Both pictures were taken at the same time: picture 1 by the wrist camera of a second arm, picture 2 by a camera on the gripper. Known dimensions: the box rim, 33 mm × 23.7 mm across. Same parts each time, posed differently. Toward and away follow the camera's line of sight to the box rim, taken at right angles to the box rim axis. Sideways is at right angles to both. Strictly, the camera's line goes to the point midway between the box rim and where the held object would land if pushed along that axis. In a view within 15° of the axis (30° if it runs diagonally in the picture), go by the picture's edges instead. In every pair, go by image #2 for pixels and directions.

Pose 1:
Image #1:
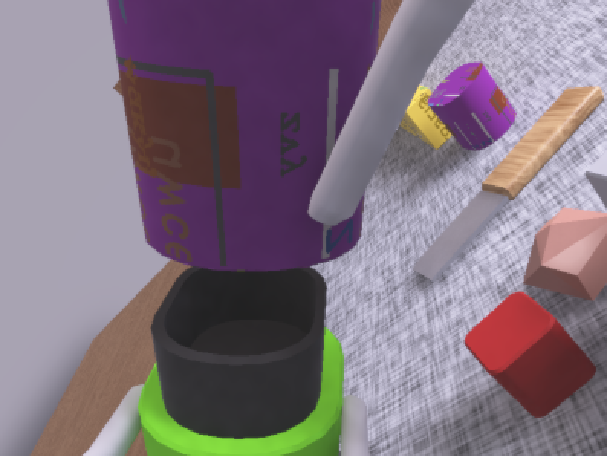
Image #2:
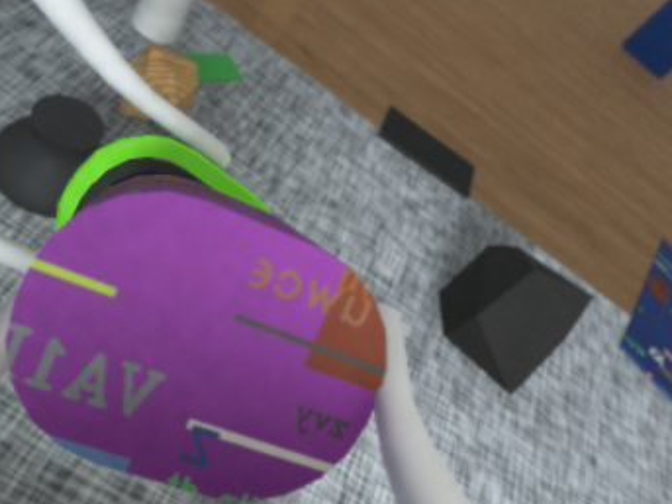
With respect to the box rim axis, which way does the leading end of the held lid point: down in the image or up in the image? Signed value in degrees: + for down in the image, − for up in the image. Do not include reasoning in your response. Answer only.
0.3

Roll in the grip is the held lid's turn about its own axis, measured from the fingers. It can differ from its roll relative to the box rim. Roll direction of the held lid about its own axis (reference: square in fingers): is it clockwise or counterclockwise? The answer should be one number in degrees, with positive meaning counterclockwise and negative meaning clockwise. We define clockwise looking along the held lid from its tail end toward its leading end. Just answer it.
-20.2

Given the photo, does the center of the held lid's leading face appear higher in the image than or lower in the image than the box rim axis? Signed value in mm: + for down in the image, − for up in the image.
3

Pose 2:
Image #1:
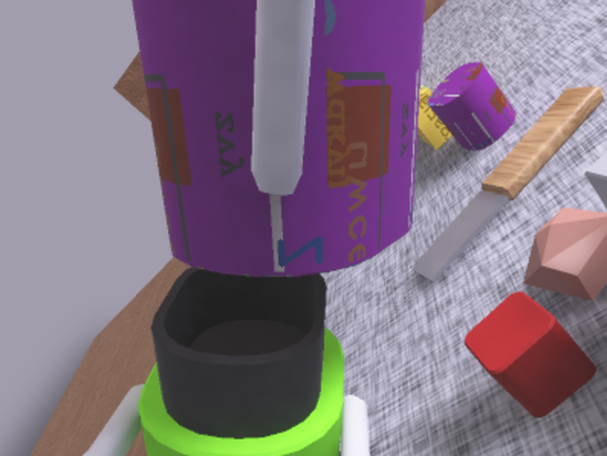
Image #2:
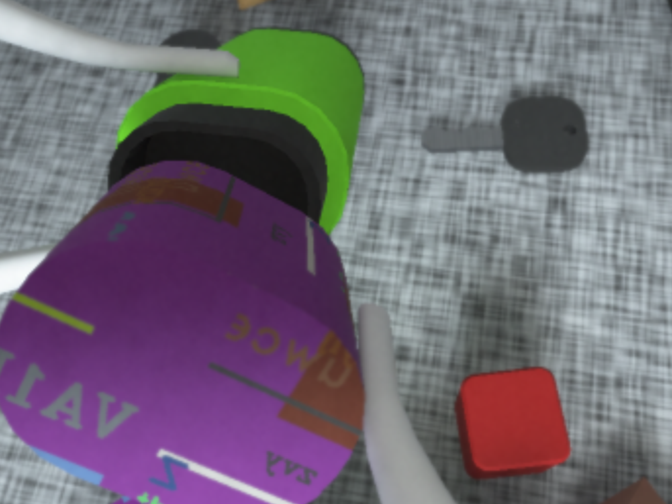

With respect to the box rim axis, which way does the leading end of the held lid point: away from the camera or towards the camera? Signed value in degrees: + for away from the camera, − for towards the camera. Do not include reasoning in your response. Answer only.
6.5

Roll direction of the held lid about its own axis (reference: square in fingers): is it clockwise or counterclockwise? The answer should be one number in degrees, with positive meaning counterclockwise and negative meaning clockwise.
-25.4

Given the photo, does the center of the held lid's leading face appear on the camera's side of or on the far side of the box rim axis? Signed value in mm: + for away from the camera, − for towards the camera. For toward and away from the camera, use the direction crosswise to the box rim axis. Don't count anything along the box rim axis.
5

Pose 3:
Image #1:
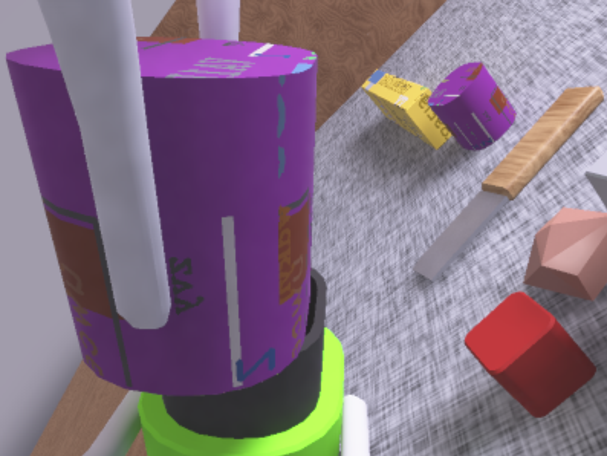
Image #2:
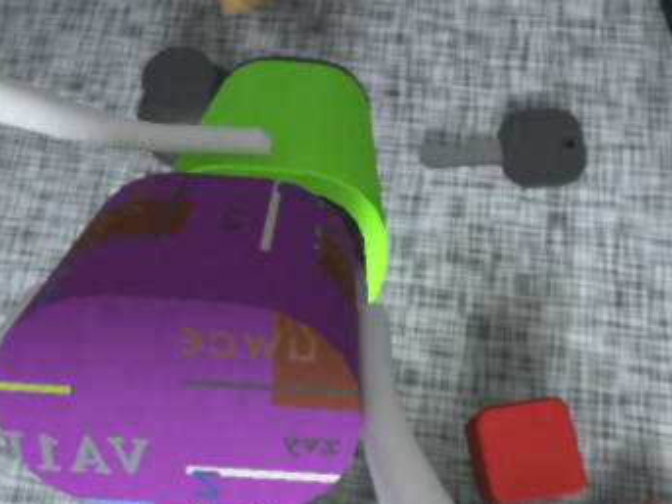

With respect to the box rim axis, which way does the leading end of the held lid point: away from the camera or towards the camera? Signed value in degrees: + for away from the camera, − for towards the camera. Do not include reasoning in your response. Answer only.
0.0

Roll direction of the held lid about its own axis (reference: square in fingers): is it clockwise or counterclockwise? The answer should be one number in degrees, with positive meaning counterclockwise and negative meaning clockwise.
0.0

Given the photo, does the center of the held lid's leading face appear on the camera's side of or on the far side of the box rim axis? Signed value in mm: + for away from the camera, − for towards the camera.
-4

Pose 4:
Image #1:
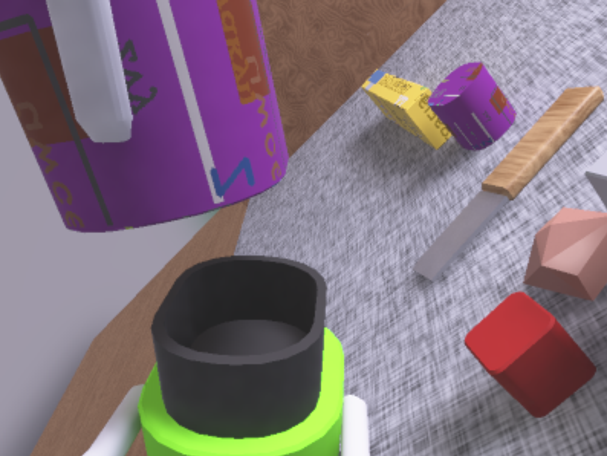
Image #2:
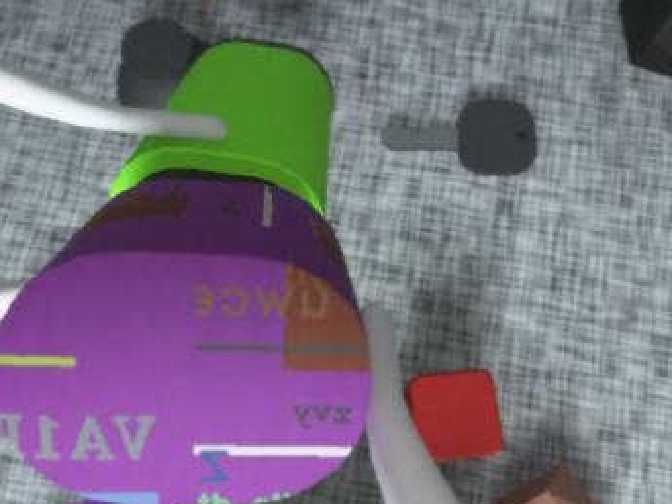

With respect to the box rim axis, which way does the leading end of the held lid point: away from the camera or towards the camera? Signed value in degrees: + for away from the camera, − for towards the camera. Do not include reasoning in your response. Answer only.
13.6

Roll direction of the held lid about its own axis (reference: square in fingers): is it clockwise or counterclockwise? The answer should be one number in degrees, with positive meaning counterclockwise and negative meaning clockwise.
0.5

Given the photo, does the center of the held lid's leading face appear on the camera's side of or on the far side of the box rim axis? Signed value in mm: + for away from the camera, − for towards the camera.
-9

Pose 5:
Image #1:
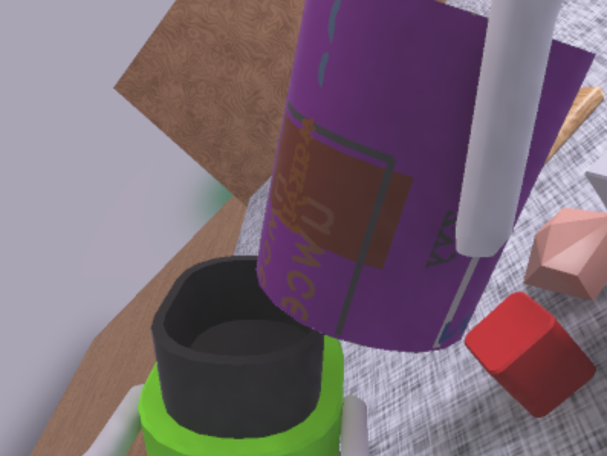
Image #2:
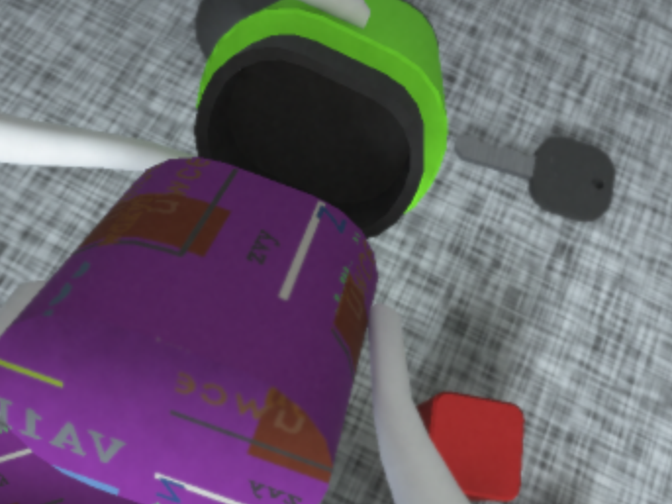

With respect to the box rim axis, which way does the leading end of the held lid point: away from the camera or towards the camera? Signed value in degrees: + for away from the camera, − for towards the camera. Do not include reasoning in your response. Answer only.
-11.6

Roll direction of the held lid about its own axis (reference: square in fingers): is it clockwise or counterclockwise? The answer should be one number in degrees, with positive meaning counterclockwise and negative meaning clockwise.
-12.7

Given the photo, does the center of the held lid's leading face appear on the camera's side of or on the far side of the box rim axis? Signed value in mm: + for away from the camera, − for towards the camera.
16

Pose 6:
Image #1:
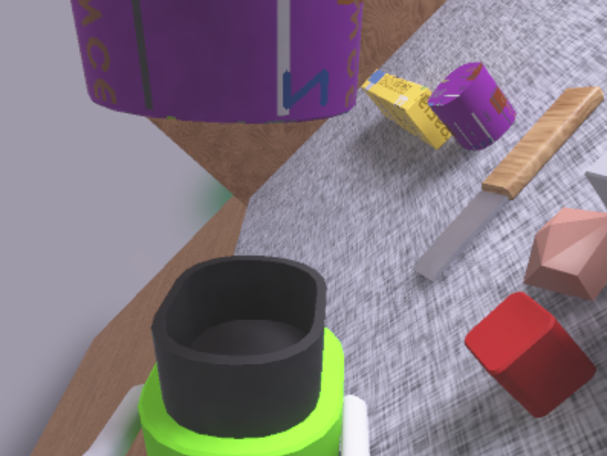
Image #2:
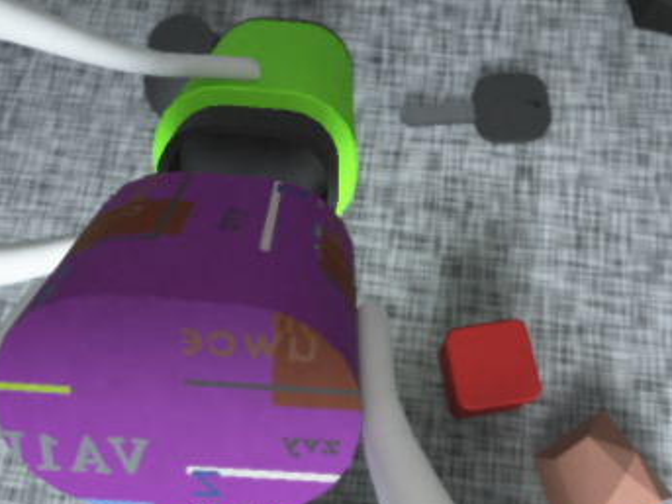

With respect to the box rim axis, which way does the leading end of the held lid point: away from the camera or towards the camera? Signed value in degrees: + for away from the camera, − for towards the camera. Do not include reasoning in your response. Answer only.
0.0

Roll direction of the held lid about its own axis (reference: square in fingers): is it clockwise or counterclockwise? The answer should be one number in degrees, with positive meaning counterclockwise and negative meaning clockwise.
0.0

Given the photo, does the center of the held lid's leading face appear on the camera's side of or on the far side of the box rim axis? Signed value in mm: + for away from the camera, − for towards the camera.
0
